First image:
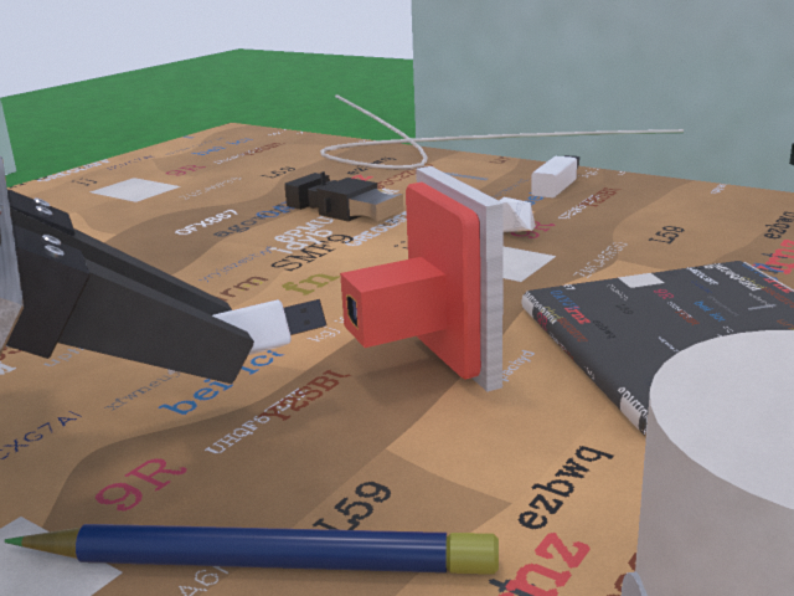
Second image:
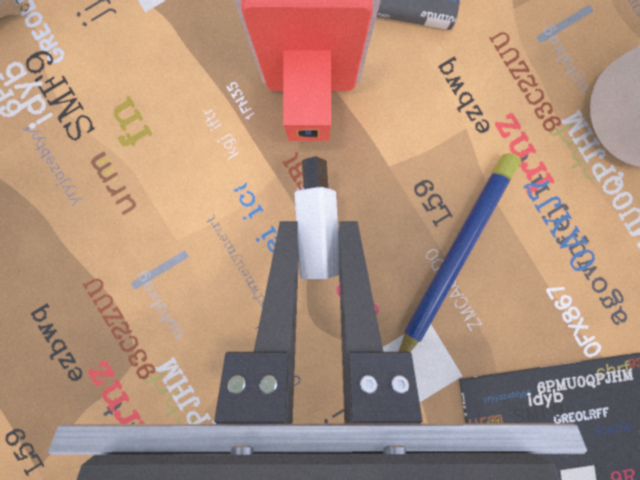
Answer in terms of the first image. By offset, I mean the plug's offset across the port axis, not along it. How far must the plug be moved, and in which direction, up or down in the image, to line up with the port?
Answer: 0.9 mm down

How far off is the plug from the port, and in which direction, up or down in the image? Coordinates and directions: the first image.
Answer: 0.9 mm up

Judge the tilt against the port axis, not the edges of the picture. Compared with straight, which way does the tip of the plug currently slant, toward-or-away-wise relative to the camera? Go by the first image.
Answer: Away from the camera

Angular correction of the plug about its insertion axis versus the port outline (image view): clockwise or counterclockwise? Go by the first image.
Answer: clockwise

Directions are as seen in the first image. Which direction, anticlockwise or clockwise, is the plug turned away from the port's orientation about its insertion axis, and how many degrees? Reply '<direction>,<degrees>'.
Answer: anticlockwise,30

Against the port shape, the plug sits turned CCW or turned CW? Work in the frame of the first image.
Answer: CCW

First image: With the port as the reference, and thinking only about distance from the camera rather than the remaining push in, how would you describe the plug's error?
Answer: Closer to the camera than the target
